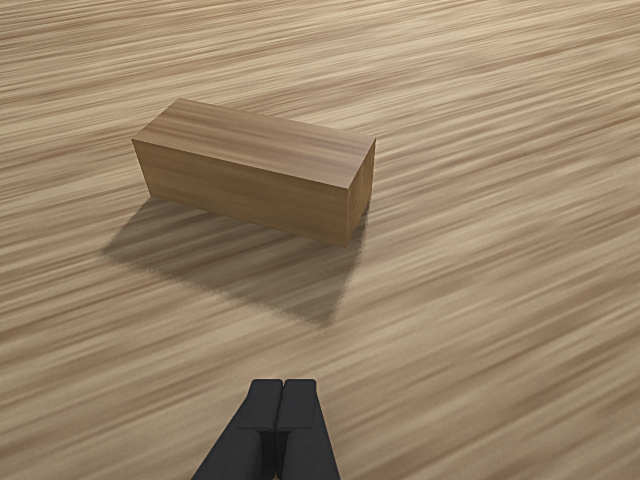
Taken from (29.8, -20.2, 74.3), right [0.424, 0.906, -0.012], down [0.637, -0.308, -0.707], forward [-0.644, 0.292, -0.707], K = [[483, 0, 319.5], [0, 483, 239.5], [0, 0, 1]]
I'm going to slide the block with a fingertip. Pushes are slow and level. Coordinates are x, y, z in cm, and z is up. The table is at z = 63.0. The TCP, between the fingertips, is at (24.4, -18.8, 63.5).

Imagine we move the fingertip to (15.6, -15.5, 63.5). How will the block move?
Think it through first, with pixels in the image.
The push goes from (284, 400) to (277, 163).
In the image, it goes mostly up.
The center of mass is at (257, 168). Projected to the push's height, it's at (259, 185).
The push's line passes right of the center of mass.
Pushing up, right of the center of mass, turns it counterclockwise.
Answer: It slides, and turns counterclockwise by about 30° (seen from above).
